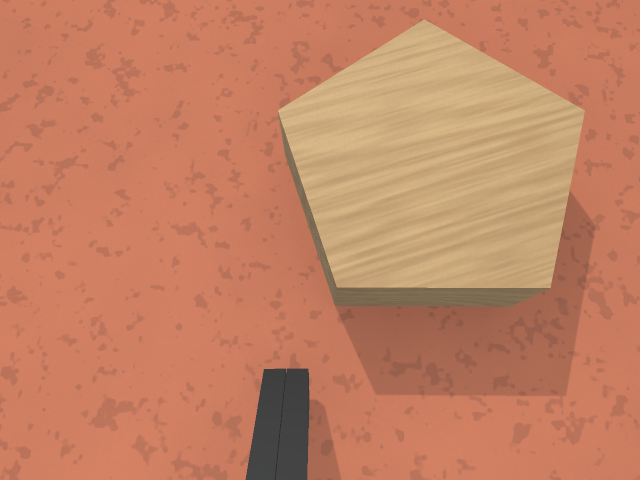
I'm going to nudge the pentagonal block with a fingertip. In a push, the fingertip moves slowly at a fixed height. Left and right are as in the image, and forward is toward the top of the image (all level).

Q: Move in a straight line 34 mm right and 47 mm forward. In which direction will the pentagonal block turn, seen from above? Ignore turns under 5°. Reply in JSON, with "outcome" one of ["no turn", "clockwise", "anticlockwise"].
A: {"outcome": "no turn"}

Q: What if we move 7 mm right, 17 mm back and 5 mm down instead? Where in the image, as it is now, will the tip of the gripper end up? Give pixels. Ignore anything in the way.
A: (312, 445)

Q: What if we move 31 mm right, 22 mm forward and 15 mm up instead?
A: (405, 289)
